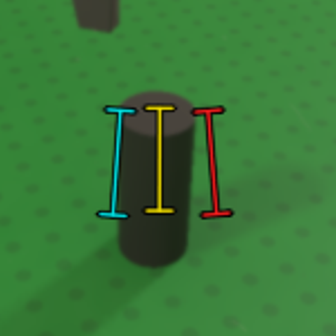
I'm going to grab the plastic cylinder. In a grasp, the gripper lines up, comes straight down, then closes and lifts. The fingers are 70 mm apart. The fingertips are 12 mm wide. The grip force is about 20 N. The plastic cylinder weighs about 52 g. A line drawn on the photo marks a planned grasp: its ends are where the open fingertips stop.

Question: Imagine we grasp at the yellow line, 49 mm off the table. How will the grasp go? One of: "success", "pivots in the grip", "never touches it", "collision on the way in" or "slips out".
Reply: success
